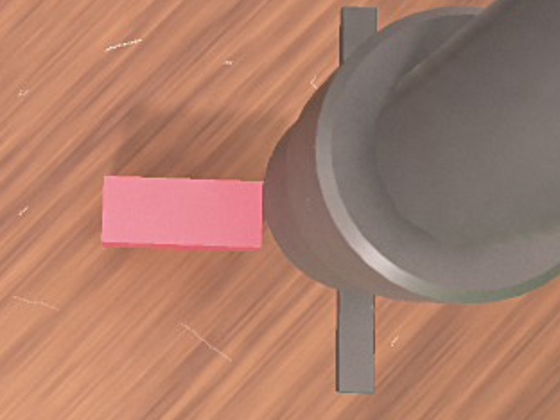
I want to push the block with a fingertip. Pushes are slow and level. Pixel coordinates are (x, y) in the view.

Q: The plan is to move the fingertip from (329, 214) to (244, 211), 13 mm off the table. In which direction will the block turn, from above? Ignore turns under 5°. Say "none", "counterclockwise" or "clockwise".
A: none
